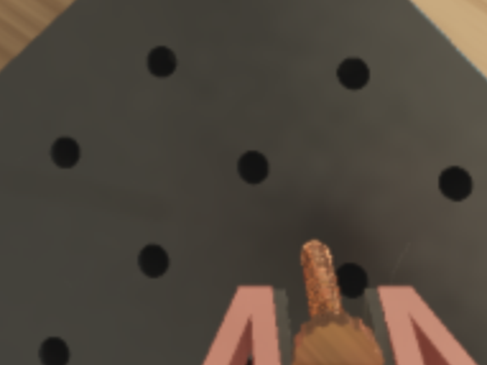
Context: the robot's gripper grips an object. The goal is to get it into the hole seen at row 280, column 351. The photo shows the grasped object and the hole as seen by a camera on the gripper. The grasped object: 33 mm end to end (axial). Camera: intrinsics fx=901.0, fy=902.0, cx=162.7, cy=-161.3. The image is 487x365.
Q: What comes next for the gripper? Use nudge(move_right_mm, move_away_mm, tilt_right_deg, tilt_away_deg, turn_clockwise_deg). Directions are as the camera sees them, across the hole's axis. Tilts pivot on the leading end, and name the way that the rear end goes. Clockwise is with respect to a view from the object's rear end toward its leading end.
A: nudge(4.9, 5.4, -4, -4, 0)
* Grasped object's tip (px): (315, 254)
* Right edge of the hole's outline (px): (368, 281)
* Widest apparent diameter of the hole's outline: 37 px
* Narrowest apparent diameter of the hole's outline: 33 px
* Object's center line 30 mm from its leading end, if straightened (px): (314, 337)
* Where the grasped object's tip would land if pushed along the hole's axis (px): (315, 240)
